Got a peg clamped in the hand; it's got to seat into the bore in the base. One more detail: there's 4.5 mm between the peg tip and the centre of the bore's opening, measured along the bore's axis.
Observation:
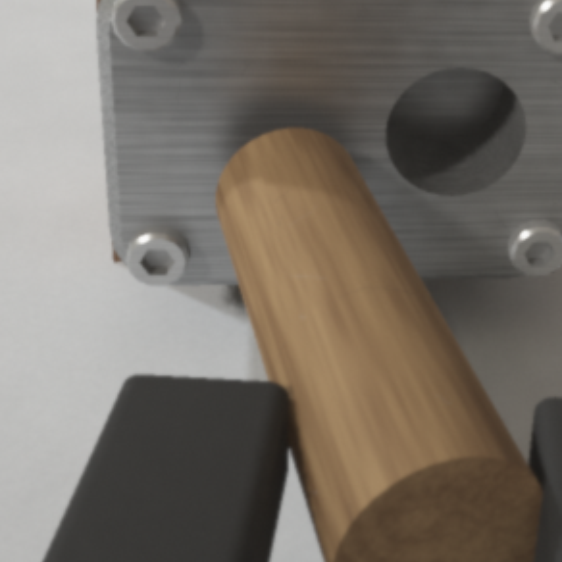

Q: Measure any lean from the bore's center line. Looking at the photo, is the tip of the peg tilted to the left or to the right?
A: To the left.
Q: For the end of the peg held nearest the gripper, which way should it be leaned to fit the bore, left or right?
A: left
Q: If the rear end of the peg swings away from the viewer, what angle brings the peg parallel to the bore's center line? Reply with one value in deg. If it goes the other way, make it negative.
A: -3
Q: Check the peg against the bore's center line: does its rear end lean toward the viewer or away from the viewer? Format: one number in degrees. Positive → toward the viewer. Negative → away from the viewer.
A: -3
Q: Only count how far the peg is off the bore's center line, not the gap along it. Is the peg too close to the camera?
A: No.
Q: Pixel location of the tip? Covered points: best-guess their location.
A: (288, 193)
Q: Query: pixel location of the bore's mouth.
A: (456, 133)
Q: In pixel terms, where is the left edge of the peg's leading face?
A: (217, 212)
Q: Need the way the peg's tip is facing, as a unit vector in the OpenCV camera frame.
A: [-0.34, -0.39, 0.86]
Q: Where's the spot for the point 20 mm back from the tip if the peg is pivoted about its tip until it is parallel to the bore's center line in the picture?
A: (288, 300)
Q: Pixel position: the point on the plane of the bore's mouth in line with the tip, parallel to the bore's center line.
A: (288, 173)
